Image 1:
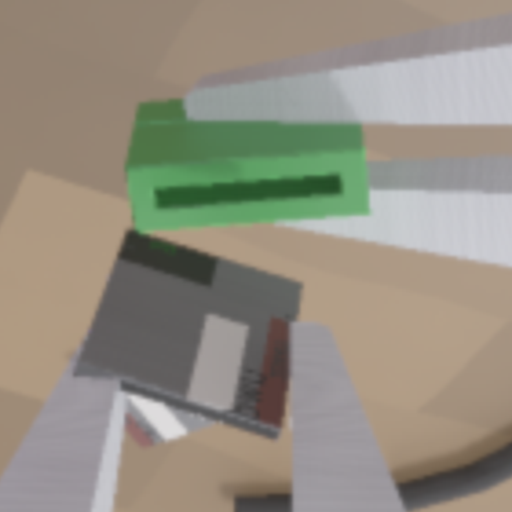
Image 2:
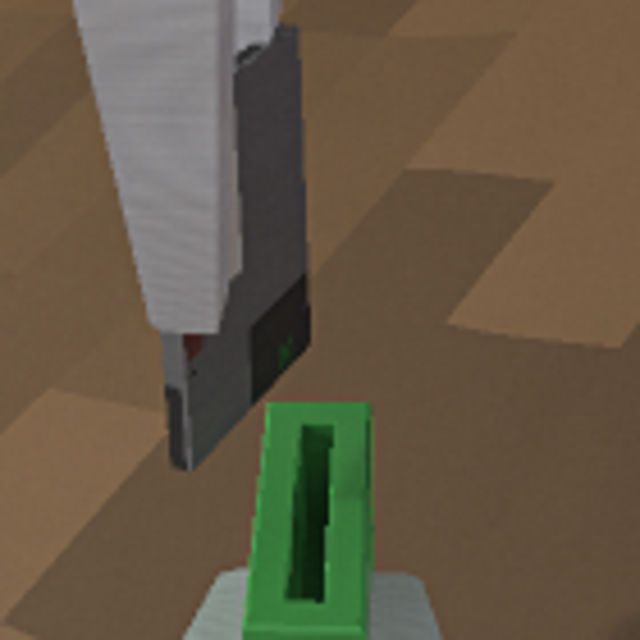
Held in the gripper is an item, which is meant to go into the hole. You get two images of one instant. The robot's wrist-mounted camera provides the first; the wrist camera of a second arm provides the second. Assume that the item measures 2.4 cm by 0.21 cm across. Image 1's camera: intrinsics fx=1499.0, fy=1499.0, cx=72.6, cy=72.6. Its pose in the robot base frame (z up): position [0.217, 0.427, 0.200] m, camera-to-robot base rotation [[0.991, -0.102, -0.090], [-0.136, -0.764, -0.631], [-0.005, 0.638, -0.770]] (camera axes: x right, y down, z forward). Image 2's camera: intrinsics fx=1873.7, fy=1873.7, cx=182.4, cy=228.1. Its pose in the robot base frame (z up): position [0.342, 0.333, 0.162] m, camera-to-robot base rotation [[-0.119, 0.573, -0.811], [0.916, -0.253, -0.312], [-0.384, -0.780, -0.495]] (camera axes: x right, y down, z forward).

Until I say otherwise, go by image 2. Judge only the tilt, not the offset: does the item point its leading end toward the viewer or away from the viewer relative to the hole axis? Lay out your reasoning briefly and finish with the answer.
Leading end at (244, 404)
20 mm back along its center line: (233, 201)
If it were straight, that would be at (233, 211)
The difference has a component of 10.5 px away from the viewer
At about 5.84 px/mm, that's 10.5 / 5.84 = 1.8 mm
Its tail end leans asin(1.8 / 20) = 5° that way, so its leading end points toward the viewer
So: toward
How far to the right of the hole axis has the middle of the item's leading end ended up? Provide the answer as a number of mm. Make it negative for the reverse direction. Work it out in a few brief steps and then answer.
Leading end at (244, 404), hole at (311, 505)
Gap along the axis ≈ 7.4 mm
Pushed straight in, it lands at (248, 469)
Its miss has a component of 61.1 px to the left
Scale that way ≈ 11.07 px/mm
Offset = 61.1 / 11.07 = 5.5 mm
So: -5.5
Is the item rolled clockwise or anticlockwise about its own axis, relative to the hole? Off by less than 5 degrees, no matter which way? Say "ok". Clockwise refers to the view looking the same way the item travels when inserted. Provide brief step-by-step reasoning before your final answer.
Across its leading end, its midline runs from (234, 402) to (255, 406)
Matched to the hole, that would run from (233, 404) to (256, 404)
So it's rolled about 22° clockwise
So: clockwise
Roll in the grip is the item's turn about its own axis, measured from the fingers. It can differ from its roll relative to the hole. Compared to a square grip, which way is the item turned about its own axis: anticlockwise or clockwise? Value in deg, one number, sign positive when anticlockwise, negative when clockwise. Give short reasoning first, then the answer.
Across its leading end, its midline runs from (234, 402) to (255, 406)
Square in the fingers, that would run from (233, 403) to (256, 404)
So it's rolled about 17° clockwise
So: -17
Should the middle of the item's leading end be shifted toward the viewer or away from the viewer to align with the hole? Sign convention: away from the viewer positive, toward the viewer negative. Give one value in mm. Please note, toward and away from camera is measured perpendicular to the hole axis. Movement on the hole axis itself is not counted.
-5.5
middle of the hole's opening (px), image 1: (247, 192)
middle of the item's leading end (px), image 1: (212, 260)
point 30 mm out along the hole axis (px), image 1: (242, 307)
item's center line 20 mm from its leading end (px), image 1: (191, 343)
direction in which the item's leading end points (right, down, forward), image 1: [0.21, -0.38, 0.90]
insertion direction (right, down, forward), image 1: [0.12, -0.37, 0.92]
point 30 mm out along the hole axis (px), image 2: (300, 213)
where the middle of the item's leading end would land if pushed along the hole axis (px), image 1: (214, 234)
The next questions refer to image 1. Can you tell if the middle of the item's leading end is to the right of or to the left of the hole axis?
left
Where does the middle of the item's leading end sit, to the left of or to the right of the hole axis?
left
